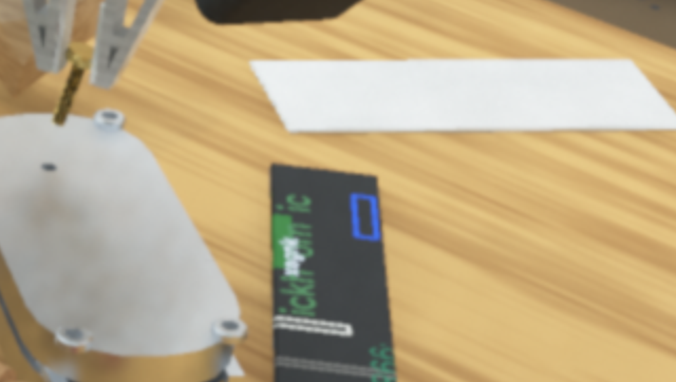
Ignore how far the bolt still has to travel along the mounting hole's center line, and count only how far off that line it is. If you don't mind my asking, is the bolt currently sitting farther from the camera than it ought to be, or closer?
farther

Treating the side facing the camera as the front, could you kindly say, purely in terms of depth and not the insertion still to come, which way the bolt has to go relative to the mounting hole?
Toward the front

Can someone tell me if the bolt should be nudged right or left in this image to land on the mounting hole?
It should be nudged left.

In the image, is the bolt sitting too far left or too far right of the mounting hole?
Right

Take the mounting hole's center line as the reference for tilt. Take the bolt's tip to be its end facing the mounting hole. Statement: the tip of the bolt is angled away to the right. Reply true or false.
false

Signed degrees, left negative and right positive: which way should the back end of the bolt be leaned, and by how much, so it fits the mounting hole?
-13°
